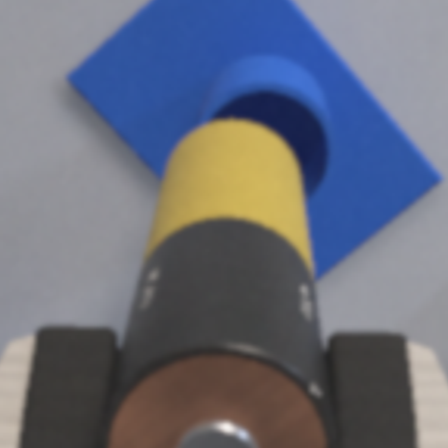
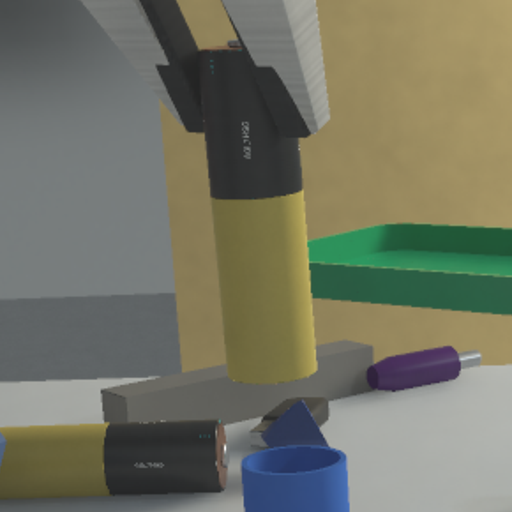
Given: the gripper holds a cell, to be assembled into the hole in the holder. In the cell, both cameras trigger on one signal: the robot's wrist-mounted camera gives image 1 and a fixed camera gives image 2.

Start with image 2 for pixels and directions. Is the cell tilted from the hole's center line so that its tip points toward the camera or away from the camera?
away

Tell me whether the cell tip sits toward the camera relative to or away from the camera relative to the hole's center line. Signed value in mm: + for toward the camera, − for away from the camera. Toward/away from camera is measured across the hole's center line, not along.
-3.0

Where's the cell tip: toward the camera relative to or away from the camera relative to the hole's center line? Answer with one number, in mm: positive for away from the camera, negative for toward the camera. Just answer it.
3.0

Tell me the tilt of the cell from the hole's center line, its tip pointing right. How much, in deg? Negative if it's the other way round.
1.0
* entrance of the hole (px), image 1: (264, 154)
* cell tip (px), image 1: (232, 186)
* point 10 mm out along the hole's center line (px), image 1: (264, 172)
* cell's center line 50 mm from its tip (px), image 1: (222, 361)
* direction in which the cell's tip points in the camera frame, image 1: [-0.02, -0.35, 0.94]
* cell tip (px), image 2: (272, 373)
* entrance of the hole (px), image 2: (293, 459)
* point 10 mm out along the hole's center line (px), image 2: (290, 412)
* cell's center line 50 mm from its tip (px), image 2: (251, 125)
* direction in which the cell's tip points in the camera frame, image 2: [0.06, 0.95, 0.31]
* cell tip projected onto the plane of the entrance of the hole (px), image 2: (278, 456)
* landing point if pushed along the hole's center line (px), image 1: (235, 153)

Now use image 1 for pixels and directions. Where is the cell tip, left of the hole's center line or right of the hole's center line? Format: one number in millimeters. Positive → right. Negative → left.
-4.4

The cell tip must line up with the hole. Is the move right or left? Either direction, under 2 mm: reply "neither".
right
